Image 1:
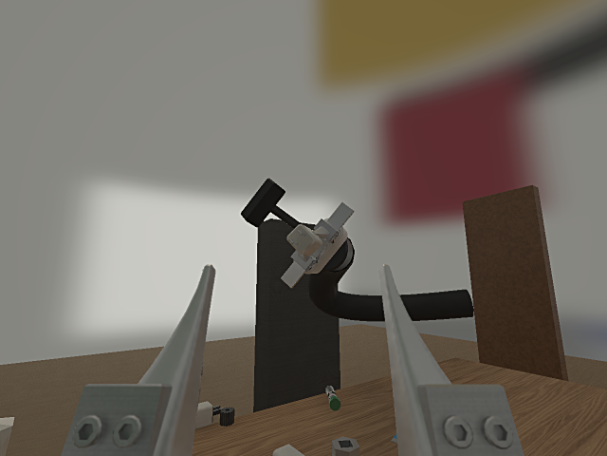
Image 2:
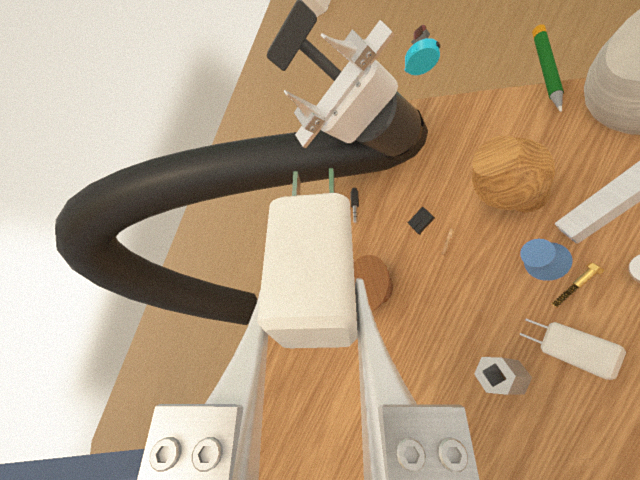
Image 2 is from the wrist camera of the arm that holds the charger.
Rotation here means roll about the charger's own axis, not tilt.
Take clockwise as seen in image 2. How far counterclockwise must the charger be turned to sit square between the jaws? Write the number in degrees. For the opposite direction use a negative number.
-7
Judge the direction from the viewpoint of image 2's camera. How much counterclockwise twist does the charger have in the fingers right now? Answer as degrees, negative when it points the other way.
7
